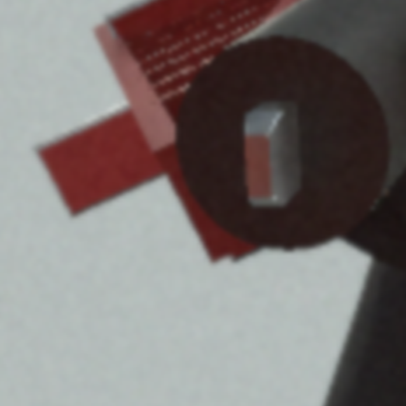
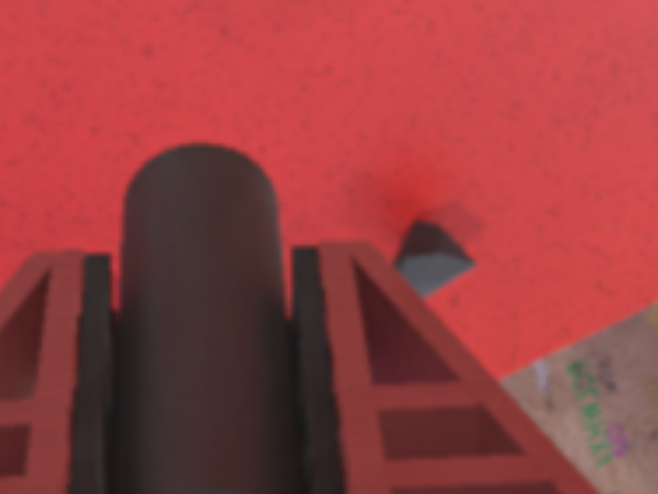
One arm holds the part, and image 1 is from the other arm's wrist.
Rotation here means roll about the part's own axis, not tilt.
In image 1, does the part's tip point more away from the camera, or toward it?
Toward
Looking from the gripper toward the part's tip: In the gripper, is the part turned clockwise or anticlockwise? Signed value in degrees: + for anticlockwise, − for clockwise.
+24
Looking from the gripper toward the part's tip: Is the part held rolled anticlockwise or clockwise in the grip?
Anticlockwise
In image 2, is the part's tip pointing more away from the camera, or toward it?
Away
